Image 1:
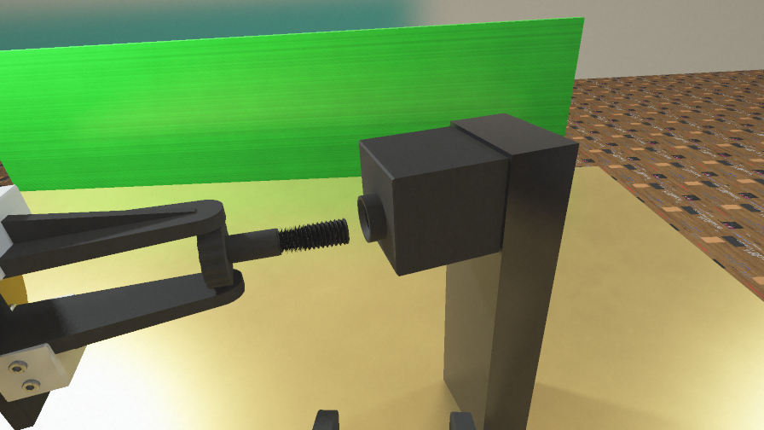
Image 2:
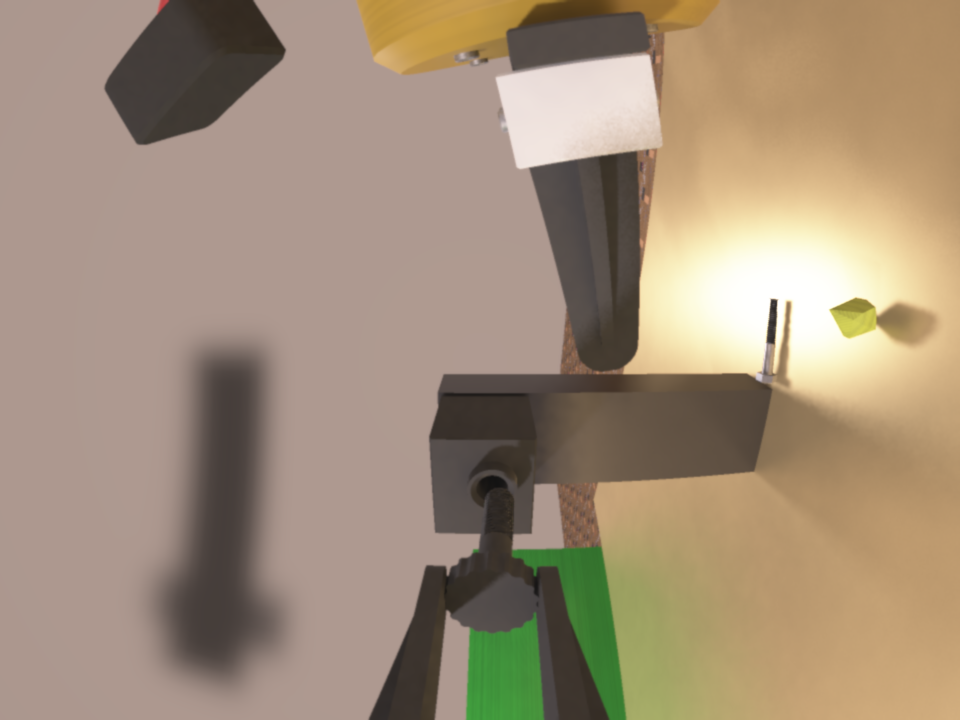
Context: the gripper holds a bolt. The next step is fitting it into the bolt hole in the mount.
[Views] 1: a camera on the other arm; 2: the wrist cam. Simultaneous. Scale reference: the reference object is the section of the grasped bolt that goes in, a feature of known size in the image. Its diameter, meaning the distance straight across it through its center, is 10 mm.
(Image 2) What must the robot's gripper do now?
Tilt the bolt's rear end 3.2° to the right, pivoting on its tip. Move the bolt 0.0026 m to the left and 0.0014 m away from the viewer. Then guide it straight in.
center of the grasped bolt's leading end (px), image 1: (346, 231)
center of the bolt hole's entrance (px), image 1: (363, 219)
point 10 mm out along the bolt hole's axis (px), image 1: (337, 224)
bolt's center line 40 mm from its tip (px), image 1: (231, 249)
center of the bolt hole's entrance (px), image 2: (492, 491)
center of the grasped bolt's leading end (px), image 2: (499, 499)
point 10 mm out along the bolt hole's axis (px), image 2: (492, 507)
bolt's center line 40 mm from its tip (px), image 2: (492, 581)
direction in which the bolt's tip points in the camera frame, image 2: [0.08, -0.28, 0.96]
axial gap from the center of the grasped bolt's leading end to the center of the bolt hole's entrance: 0.0072 m
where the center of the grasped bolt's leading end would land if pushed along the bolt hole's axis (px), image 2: (499, 488)
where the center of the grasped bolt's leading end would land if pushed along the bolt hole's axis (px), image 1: (365, 227)
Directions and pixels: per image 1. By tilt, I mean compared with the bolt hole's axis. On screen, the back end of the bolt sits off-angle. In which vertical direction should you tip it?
Down
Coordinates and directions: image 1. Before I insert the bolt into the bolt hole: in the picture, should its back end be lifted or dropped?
Dropped
